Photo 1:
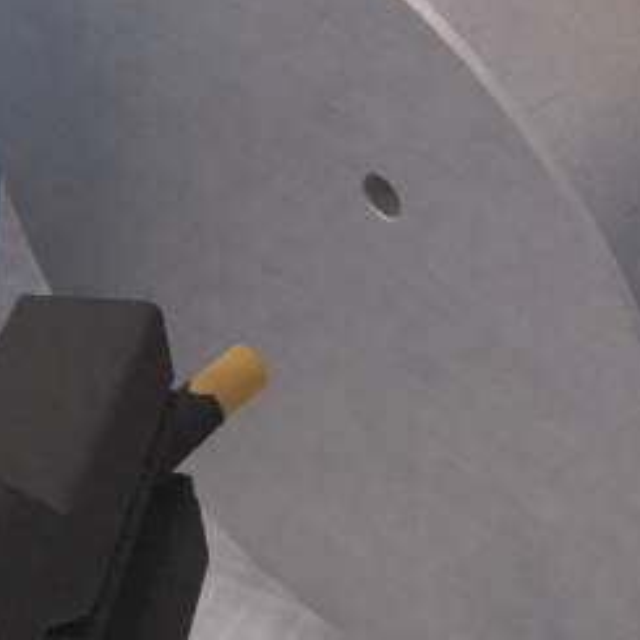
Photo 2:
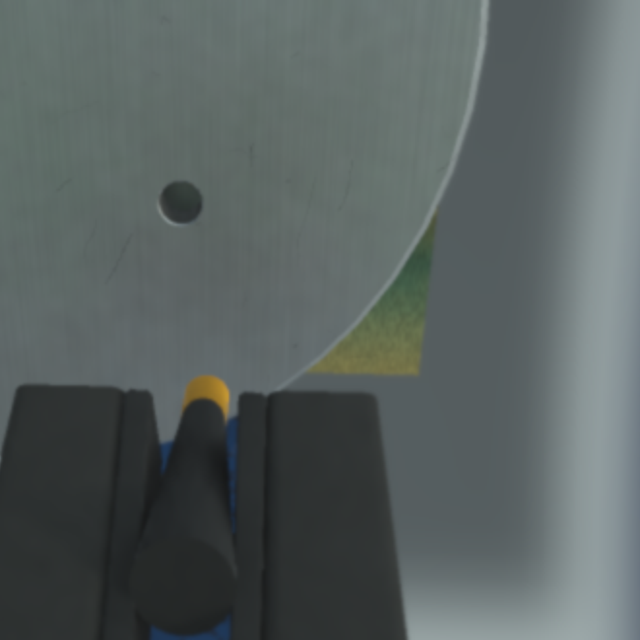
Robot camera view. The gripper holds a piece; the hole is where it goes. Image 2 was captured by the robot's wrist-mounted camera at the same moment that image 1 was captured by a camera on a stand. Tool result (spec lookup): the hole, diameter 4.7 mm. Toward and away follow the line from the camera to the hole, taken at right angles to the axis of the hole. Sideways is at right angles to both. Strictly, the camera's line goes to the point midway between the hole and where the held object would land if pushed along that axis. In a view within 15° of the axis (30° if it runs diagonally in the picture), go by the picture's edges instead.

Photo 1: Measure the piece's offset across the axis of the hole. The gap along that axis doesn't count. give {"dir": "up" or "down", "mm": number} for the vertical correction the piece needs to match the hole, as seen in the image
{"dir": "up", "mm": 4.4}

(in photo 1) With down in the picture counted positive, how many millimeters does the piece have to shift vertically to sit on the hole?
-4.4 mm

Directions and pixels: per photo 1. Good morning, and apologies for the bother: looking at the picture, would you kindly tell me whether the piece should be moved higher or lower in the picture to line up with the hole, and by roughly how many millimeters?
Higher, by 4.4 mm

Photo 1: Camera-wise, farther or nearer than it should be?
Nearer

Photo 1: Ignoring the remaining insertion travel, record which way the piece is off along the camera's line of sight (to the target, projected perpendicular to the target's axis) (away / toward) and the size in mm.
Toward, 9.7 mm

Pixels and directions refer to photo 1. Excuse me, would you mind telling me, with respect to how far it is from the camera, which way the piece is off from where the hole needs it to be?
Too near the camera
